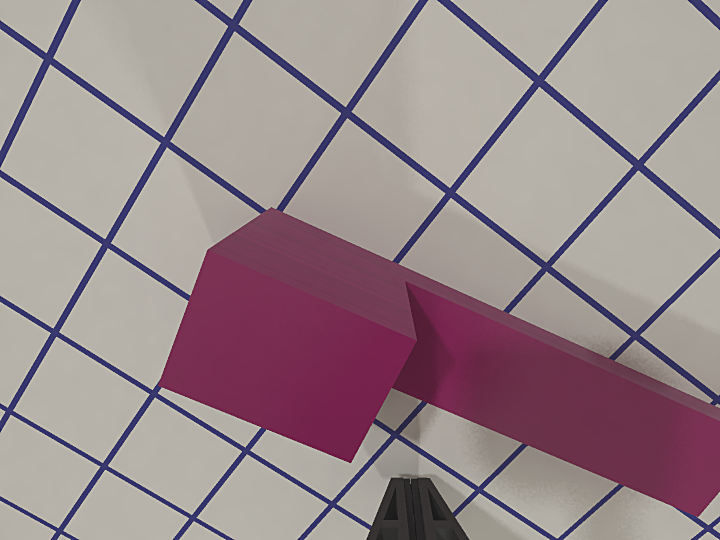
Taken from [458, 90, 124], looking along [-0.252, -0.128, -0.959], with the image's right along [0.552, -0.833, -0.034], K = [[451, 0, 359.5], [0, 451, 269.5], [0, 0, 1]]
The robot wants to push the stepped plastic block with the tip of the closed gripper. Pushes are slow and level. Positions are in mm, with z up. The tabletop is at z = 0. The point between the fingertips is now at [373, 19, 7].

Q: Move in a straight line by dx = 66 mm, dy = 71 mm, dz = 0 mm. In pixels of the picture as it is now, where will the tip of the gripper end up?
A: [333, 200]

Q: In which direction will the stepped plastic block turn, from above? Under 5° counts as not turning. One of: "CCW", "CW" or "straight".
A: CW
